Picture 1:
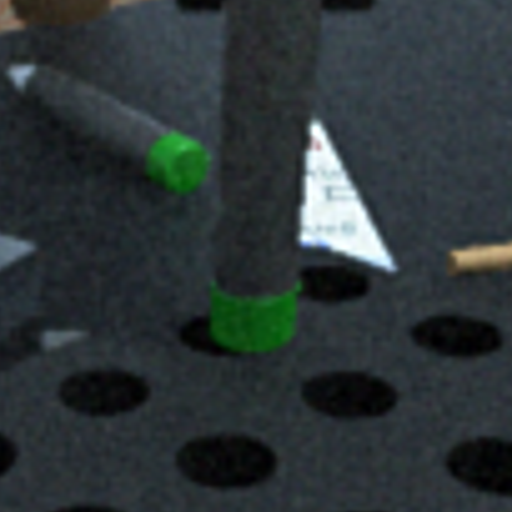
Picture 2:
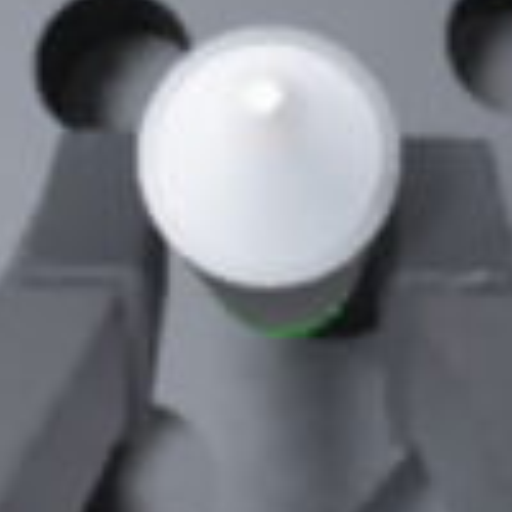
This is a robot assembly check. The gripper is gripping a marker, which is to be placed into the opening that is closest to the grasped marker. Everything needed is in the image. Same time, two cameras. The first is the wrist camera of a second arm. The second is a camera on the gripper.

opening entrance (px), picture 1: (222, 334)
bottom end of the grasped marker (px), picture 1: (251, 334)
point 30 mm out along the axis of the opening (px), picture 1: (229, 188)
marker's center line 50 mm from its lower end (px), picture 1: (268, 77)
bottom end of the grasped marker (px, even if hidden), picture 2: (281, 258)
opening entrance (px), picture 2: (333, 258)
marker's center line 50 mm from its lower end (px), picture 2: (276, 216)
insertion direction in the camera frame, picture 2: [0.00, 0.16, 0.99]
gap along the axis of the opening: 0.2 mm
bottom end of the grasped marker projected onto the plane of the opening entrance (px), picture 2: (281, 258)
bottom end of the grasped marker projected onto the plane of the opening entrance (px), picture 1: (251, 335)
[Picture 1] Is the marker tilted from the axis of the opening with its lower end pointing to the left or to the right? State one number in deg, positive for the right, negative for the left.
0
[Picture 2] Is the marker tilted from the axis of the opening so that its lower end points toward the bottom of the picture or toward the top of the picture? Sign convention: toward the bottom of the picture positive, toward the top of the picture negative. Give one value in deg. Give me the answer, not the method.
0
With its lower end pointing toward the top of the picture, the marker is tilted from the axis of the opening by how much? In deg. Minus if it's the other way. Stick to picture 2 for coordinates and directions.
0
